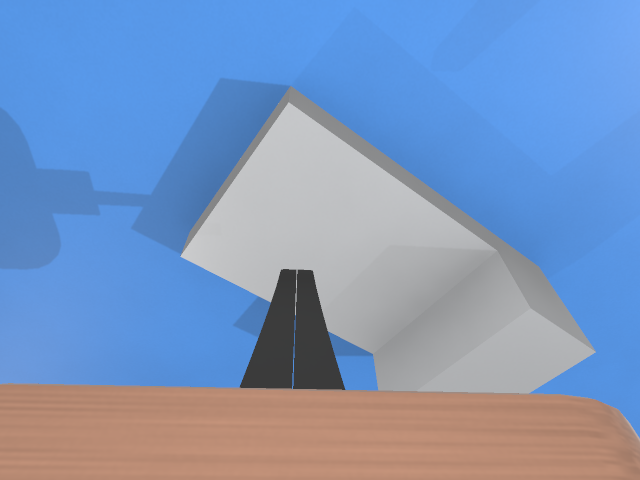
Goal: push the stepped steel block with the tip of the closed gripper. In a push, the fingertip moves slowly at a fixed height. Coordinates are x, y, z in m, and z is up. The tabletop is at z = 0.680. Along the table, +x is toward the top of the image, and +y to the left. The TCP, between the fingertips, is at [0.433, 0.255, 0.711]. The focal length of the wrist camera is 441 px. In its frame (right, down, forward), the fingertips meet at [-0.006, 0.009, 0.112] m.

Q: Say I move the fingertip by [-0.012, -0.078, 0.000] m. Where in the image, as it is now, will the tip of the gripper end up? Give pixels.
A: [583, 303]

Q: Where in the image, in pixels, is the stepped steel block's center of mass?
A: [406, 292]

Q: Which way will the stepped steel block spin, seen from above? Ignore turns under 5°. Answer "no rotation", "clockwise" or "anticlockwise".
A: clockwise
